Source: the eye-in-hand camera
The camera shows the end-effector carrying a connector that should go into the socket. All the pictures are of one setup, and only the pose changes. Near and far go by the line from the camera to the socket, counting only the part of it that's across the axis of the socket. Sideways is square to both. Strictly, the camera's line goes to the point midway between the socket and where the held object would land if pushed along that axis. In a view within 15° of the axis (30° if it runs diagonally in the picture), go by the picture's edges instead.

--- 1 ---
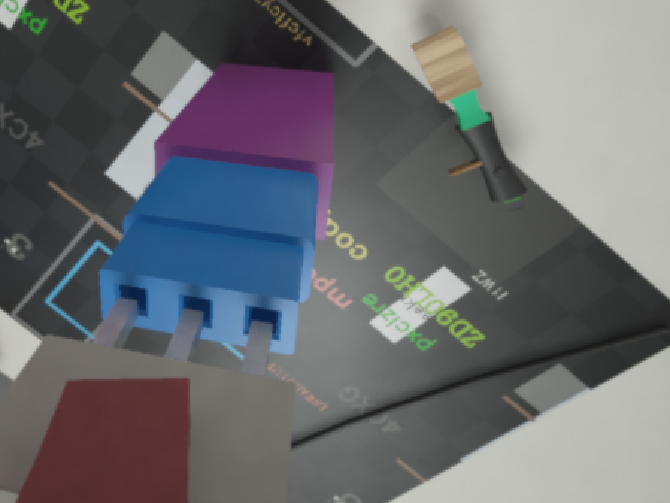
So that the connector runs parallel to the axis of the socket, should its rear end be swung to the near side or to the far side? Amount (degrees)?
0.0°
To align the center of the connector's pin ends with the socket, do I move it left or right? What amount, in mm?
0.1 mm left
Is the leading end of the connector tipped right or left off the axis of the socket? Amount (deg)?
0.0°
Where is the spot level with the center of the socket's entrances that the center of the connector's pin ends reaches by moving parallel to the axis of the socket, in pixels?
(195, 311)
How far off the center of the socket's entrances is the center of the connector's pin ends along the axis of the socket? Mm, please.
1.6 mm

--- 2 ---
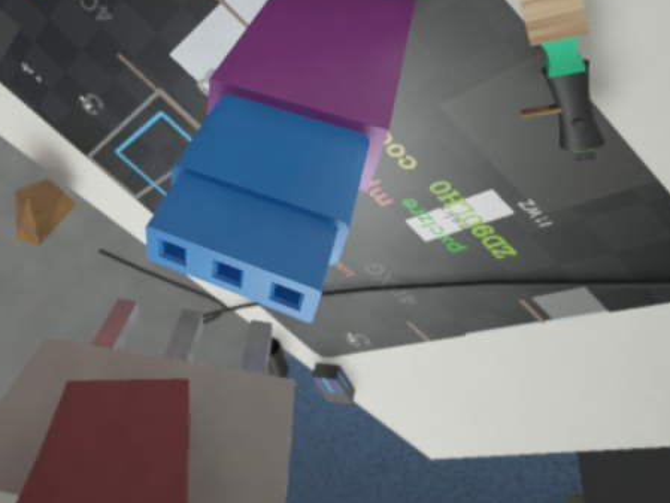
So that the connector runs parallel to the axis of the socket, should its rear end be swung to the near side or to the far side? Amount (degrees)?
20.4° to the far side
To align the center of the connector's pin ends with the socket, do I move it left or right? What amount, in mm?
2.3 mm right
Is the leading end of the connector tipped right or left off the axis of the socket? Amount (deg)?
4.2° left
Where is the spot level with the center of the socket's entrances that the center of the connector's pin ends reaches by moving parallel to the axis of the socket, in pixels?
(219, 262)
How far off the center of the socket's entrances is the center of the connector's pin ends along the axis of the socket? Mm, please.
12.0 mm

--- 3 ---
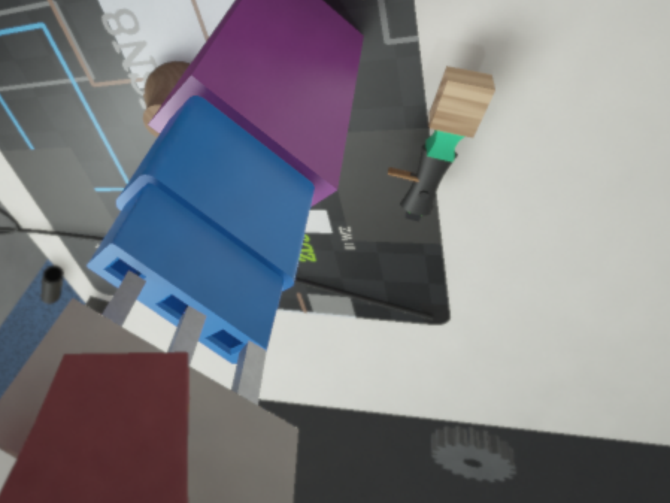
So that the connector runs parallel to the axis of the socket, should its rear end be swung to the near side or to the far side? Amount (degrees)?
17.7° to the far side
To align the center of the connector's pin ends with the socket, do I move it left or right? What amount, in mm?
3.3 mm left
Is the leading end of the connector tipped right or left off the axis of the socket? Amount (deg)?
0.3° left
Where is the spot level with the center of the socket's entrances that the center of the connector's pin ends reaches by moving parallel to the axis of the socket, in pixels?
(199, 301)
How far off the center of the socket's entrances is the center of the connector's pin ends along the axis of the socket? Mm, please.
3.1 mm

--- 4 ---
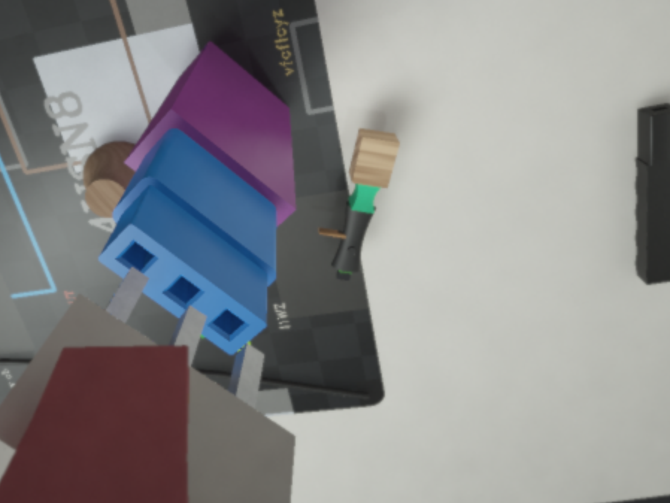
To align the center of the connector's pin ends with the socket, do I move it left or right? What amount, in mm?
2.9 mm left
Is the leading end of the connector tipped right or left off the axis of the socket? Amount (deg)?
6.3° right
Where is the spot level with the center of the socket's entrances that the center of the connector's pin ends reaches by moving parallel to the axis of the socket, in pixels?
(203, 267)
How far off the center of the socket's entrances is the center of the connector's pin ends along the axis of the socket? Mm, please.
13.1 mm

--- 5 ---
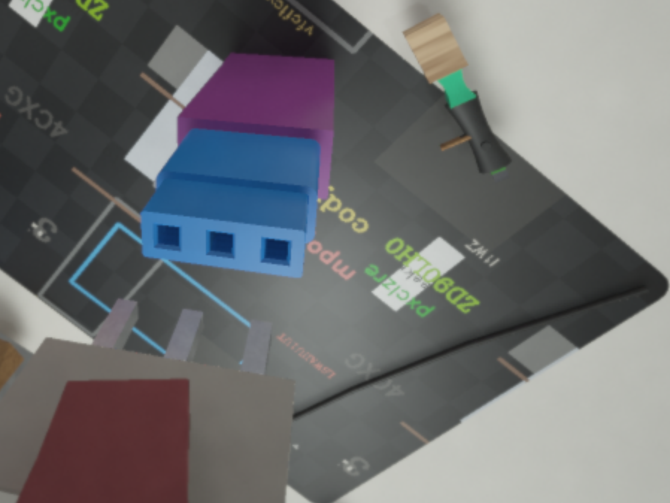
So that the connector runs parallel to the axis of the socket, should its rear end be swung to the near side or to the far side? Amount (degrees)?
0.0°
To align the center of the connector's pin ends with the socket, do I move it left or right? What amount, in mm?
0.0 mm
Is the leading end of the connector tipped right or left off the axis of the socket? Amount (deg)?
0.0°
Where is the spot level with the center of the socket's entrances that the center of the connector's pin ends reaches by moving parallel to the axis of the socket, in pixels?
(220, 244)
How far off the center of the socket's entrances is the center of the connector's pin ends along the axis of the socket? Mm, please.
21.8 mm

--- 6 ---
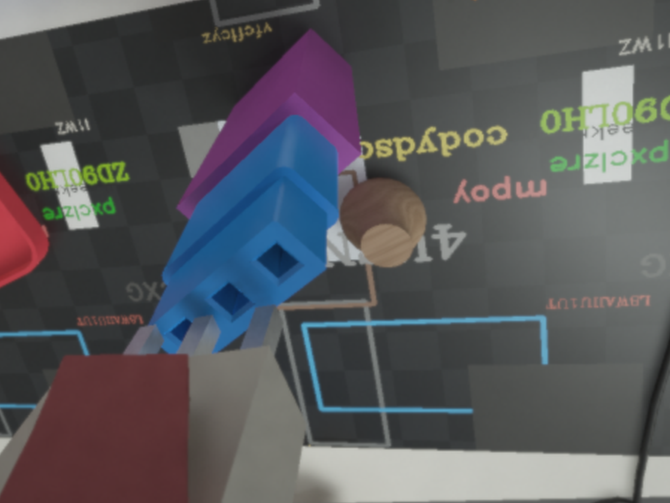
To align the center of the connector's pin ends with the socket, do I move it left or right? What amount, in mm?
2.5 mm right
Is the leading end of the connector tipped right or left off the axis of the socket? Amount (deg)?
6.1° right
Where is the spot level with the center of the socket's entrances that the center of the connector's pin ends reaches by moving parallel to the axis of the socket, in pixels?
(209, 318)
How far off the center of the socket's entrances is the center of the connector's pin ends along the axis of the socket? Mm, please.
1.5 mm

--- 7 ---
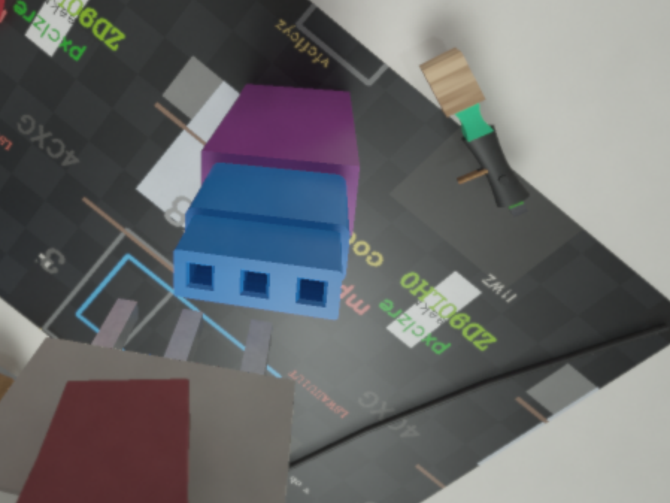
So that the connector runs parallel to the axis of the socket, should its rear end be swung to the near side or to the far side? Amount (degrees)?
2.9° to the near side
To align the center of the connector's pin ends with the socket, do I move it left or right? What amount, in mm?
9.3 mm right
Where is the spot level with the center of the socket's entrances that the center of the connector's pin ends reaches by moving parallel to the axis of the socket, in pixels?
(217, 254)
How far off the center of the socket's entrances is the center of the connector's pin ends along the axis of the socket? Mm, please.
19.4 mm

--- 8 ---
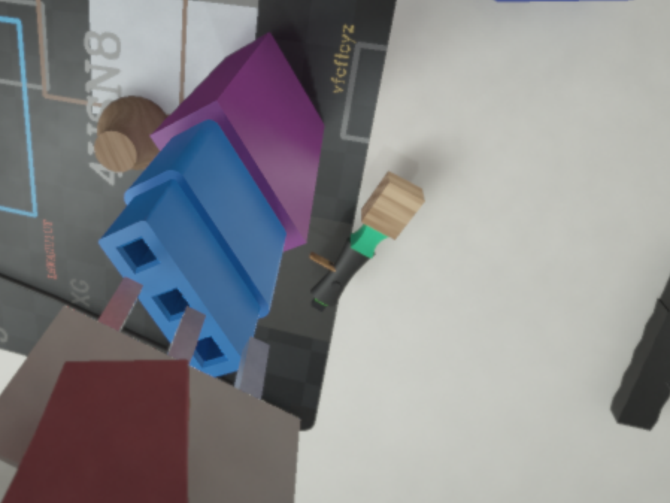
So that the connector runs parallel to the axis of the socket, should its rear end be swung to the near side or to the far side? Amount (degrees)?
2.0° to the far side
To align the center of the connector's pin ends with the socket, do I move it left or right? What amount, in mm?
4.2 mm left
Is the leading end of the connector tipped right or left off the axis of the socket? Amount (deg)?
1.7° left
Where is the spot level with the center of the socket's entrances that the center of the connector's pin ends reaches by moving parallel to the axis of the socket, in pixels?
(202, 295)
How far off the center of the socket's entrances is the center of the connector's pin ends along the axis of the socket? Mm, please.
5.3 mm
